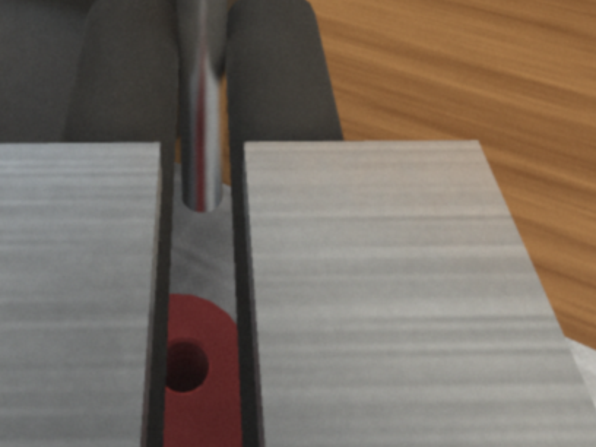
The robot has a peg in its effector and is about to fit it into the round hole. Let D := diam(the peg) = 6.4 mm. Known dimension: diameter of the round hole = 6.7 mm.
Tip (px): [202, 195]
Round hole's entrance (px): [183, 364]
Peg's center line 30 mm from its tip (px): [202, 46]
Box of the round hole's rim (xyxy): [158, 340, 208, 391]
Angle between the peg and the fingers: 89°
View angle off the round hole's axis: 28°
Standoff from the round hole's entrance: 4 mm
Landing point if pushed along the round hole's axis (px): [202, 212]
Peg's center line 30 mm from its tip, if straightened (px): [196, 45]
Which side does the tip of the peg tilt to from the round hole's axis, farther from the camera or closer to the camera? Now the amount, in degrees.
0°
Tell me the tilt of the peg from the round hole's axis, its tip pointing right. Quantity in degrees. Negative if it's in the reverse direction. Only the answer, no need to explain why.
-1
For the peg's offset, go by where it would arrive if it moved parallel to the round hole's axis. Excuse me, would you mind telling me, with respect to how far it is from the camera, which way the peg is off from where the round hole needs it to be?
Too far from the camera
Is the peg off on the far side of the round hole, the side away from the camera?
Yes
